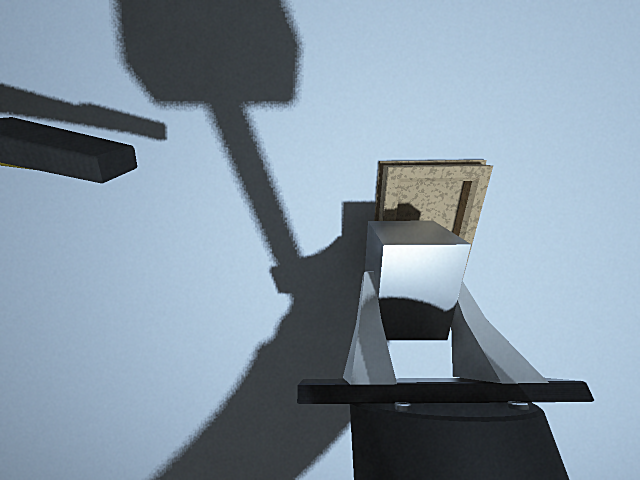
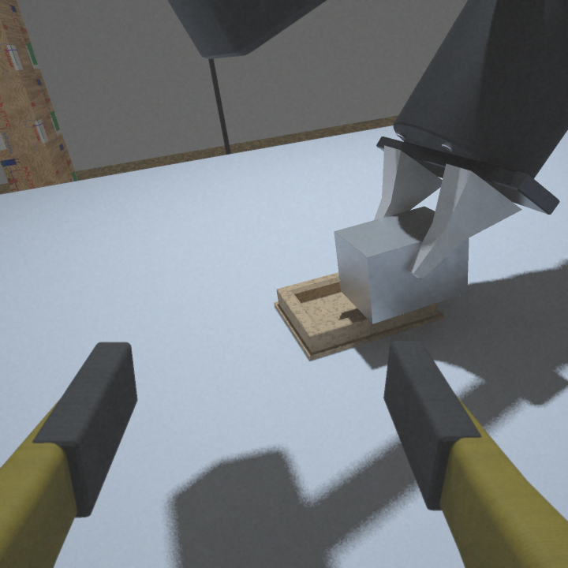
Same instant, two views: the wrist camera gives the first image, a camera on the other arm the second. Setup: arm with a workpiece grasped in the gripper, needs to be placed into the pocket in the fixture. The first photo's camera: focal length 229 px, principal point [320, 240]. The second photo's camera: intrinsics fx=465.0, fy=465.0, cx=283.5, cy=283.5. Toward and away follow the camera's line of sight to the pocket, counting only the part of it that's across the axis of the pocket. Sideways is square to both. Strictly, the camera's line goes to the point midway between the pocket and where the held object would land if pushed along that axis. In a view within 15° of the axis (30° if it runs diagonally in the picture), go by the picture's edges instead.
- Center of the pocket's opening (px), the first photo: [429, 229]
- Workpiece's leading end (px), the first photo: [395, 262]
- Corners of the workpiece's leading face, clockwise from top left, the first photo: [367, 221], [433, 220], [419, 298], [362, 298]
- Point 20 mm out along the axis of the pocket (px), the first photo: [448, 244]
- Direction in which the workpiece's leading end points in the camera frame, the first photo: [0.01, -0.36, 0.93]
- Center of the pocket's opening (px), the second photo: [352, 292]
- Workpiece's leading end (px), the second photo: [401, 292]
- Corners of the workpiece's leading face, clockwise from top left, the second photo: [340, 291], [425, 265], [467, 293], [372, 324]
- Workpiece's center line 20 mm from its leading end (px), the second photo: [399, 254]
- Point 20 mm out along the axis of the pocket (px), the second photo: [349, 256]
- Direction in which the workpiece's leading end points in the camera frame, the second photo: [0.16, 0.87, 0.47]
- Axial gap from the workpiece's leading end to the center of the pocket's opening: 3 mm
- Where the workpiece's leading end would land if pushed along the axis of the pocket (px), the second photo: [401, 298]
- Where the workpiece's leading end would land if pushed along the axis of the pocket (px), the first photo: [393, 259]
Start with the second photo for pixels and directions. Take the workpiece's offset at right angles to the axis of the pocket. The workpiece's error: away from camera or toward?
Toward the camera.
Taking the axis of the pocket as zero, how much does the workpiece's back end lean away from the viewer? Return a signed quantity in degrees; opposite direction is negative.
-1.2
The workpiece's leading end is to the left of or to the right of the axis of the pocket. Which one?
Right
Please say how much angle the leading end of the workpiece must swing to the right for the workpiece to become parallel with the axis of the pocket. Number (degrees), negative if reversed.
-1.2
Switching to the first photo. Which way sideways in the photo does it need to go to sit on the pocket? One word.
right
